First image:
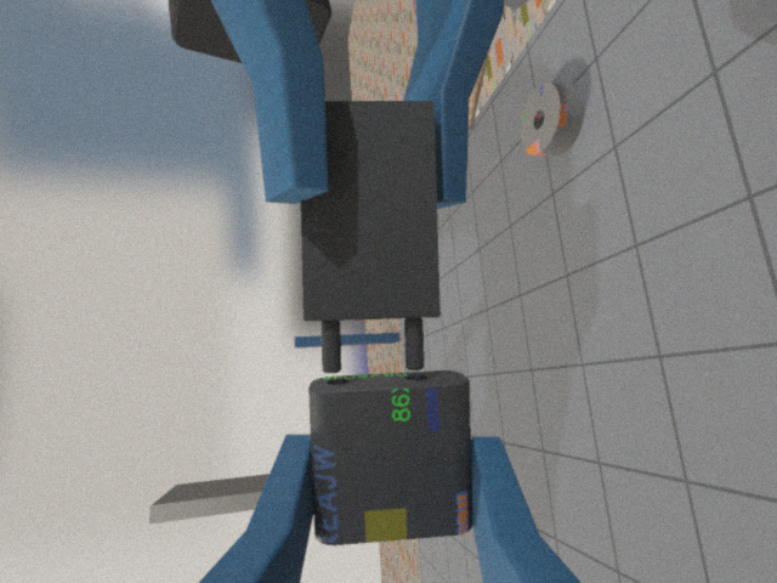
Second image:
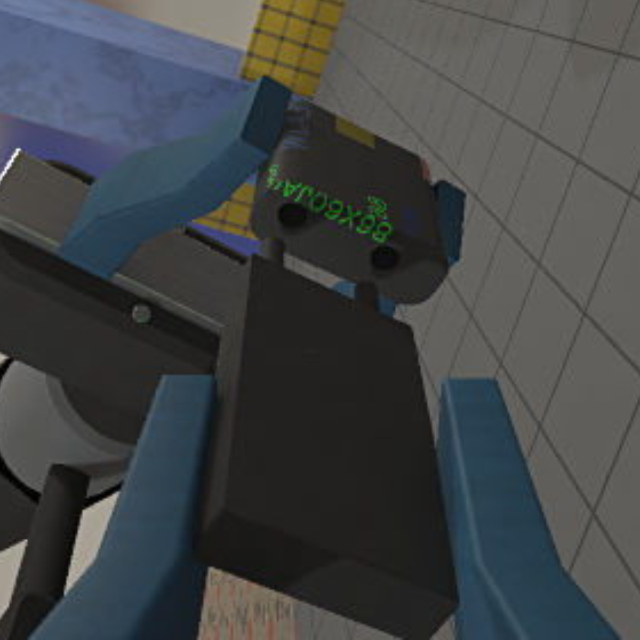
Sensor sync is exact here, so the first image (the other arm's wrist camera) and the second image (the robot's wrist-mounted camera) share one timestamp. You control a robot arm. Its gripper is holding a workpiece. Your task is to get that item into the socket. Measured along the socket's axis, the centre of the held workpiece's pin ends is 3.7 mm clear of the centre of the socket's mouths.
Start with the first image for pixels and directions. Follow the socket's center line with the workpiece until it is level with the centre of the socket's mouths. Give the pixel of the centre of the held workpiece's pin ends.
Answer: (374, 385)

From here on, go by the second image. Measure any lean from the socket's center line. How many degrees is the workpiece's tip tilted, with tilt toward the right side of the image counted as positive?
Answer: -2.1°

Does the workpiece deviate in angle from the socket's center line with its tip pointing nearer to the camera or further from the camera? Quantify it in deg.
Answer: Further, 3.0°

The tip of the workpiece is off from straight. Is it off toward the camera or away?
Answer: away

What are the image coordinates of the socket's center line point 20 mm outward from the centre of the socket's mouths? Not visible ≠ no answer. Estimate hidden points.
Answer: (339, 304)

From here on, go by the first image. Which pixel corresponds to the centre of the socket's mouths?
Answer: (377, 379)

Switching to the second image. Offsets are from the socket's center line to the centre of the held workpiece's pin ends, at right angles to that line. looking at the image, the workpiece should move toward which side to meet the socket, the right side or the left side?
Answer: the right side

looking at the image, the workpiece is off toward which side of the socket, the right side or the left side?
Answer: the left side

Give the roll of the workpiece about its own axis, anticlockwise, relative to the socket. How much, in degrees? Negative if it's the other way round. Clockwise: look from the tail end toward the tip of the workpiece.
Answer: -1.2

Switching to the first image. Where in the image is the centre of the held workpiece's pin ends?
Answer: (373, 370)

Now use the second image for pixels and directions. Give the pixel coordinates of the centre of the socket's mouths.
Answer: (339, 237)

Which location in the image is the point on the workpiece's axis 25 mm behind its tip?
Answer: (322, 354)

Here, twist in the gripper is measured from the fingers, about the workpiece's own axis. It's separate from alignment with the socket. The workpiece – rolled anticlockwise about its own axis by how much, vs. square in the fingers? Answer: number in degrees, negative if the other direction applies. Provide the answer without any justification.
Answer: -29.2

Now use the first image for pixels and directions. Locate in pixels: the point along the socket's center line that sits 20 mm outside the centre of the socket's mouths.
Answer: (374, 302)

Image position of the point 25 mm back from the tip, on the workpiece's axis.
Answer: (370, 268)

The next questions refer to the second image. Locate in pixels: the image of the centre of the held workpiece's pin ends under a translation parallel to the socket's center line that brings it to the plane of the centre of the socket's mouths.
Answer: (320, 256)

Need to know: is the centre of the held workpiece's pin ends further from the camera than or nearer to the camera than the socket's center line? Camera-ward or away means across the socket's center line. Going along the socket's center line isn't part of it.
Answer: Further

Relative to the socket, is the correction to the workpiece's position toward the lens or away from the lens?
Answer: Toward the lens

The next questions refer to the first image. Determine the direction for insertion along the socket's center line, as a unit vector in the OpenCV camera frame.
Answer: [0.03, 1.00, 0.04]

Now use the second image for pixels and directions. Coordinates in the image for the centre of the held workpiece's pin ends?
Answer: (319, 267)

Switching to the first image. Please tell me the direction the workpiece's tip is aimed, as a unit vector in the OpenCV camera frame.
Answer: [0.03, 1.00, -0.02]

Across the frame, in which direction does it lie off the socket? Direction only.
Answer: left

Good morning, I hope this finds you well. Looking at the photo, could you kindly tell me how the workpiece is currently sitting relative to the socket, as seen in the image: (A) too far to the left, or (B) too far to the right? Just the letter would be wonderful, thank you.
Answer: A
